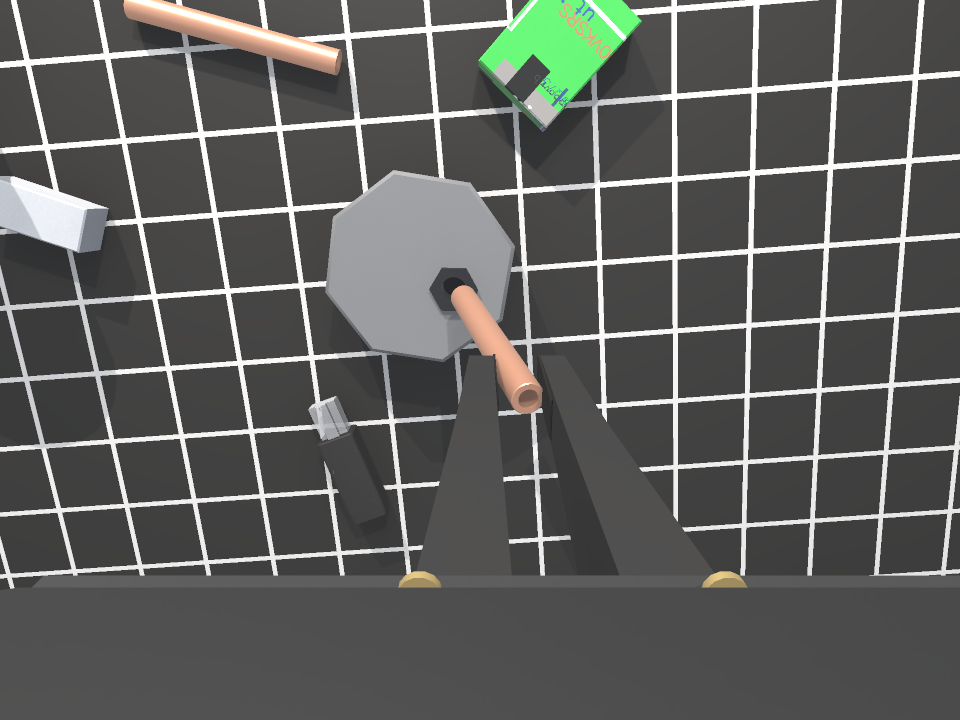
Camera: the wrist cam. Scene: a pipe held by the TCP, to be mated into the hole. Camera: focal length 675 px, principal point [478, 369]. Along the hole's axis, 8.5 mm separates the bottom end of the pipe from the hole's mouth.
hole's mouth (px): [453, 289]
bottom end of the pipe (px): [463, 297]
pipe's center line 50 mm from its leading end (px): [499, 354]
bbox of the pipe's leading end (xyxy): [450, 285, 475, 309]
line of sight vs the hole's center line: 8 degrees
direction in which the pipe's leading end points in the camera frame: [-0.23, -0.43, 0.87]

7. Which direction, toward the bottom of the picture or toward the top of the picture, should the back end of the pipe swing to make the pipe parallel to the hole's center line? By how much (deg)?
up, 11 degrees

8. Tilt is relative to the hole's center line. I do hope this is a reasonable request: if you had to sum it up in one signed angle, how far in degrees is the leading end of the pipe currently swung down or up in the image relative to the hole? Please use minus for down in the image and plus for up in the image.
+11°

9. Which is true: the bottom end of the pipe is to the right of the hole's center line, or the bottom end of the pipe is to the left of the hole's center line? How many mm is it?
right, 4 mm

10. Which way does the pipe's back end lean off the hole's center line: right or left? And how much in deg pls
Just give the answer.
right, 14 degrees

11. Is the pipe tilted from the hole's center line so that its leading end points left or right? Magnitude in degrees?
left, 14 degrees

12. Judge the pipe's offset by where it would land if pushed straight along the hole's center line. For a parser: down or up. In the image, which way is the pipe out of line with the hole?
down

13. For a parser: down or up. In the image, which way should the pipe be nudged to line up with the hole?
up
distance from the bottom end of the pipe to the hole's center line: 4 mm
